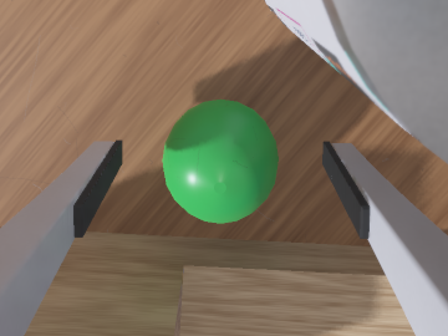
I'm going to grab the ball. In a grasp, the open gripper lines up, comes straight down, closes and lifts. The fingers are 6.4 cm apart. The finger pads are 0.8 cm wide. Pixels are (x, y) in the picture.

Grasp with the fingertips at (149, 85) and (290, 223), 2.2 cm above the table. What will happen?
It's held firmly, and lifts cleanly.
